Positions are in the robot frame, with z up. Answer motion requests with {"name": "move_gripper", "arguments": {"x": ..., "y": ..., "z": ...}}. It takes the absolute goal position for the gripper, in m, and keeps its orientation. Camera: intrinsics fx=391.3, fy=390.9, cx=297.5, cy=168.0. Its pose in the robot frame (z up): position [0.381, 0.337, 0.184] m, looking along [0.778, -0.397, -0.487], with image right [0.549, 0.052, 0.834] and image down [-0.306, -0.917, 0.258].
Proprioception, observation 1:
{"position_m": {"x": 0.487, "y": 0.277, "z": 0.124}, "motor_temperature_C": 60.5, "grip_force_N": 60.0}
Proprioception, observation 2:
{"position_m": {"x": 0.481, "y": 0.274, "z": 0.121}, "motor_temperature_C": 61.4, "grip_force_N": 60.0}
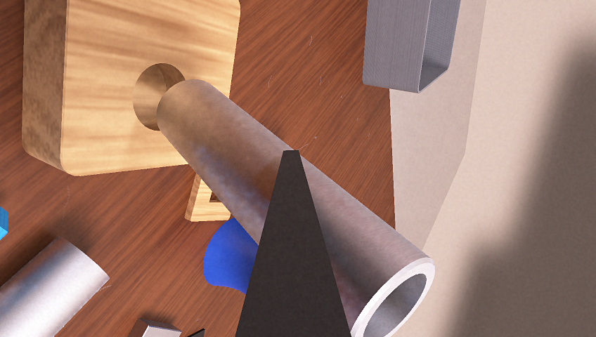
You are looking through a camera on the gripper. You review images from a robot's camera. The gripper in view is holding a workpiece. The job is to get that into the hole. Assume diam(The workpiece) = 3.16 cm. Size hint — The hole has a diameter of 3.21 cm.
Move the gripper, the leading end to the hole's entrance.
{"name": "move_gripper", "arguments": {"x": 0.481, "y": 0.278, "z": 0.103}}

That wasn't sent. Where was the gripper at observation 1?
{"x": 0.487, "y": 0.277, "z": 0.124}
